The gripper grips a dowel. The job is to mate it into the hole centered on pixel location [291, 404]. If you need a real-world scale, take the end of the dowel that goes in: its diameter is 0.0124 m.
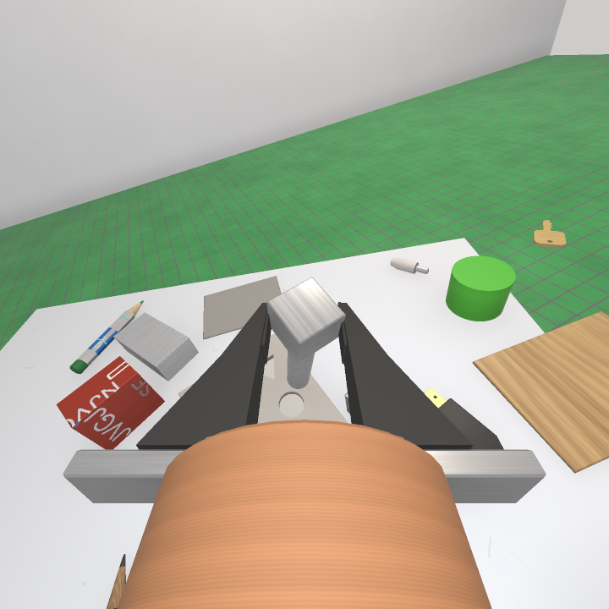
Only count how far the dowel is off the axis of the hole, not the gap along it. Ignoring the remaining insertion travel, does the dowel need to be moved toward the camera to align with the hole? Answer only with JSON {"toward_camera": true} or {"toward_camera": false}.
{"toward_camera": true}
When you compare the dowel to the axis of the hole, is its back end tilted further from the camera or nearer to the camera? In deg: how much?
nearer, 1 degree
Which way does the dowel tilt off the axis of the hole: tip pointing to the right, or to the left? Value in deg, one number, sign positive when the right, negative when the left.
-3
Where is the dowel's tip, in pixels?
(298, 377)
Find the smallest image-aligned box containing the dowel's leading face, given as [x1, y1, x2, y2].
[286, 367, 309, 389]
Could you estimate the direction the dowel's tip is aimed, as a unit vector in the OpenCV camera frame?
[-0.06, 0.54, 0.84]
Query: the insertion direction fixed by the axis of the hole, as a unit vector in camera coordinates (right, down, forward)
[0.00, 0.55, 0.84]
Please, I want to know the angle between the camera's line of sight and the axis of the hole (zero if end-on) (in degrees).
15 degrees
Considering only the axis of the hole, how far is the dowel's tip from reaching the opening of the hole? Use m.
Unclear when looking along the axis: roughly 0.000 to 0.018 m. A look from the side would settle it.
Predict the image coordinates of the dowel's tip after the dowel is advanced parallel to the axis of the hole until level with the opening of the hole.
(298, 383)
